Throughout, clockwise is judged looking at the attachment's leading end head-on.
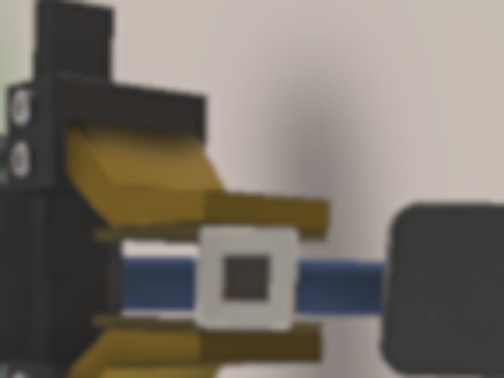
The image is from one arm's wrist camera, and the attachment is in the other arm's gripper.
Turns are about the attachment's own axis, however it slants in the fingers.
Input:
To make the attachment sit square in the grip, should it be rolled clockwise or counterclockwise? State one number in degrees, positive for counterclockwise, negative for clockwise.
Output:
0
